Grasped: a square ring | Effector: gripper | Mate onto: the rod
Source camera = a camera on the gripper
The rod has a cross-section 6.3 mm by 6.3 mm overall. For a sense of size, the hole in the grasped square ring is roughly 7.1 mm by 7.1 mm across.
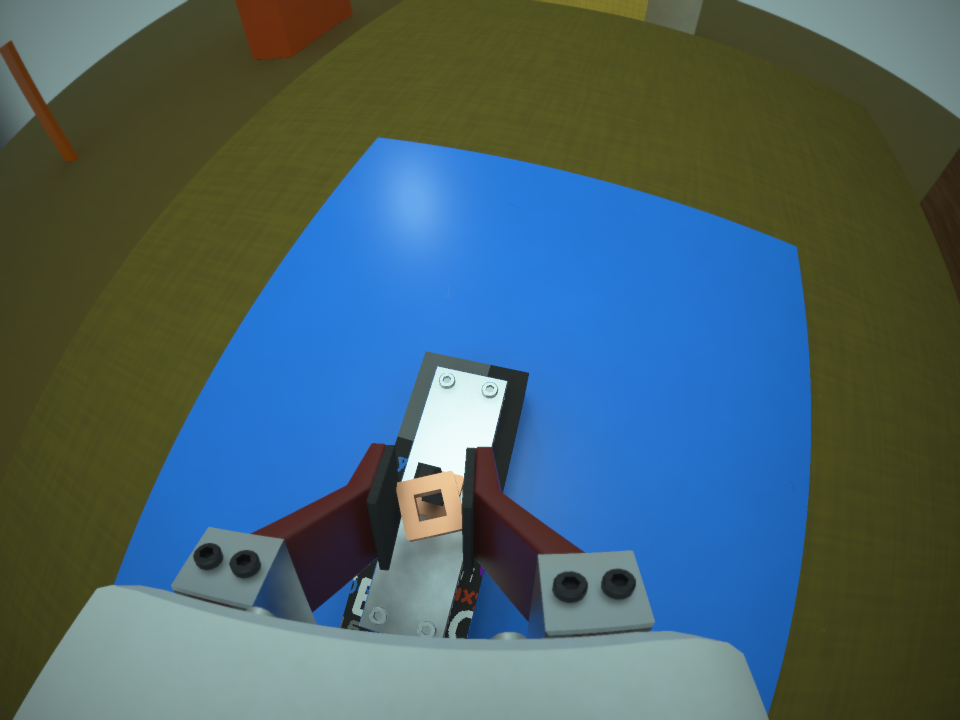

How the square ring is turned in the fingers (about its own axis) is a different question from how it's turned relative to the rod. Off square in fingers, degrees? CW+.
-15°
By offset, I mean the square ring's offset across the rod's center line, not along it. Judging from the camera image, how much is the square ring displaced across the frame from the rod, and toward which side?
2.0 mm toward the right
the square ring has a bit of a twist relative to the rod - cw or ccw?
ccw
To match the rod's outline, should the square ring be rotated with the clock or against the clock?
with
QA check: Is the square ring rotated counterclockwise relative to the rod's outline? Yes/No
Yes
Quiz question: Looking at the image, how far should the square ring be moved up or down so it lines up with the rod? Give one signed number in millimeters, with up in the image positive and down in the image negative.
+9.1 mm
